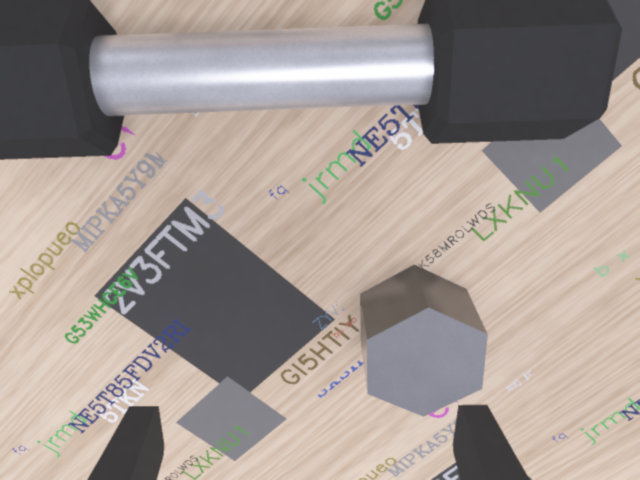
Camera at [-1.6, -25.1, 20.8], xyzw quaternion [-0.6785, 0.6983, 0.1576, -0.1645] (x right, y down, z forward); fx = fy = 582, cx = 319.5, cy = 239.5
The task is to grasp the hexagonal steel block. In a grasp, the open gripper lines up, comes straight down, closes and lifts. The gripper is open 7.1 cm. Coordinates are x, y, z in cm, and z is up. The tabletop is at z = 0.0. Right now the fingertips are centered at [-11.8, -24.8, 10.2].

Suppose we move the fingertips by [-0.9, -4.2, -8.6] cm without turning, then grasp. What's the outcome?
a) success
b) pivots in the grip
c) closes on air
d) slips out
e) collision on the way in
d

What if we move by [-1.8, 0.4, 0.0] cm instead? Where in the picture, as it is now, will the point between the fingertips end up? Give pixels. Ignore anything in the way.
[294, 478]

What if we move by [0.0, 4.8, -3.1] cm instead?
[142, 352]
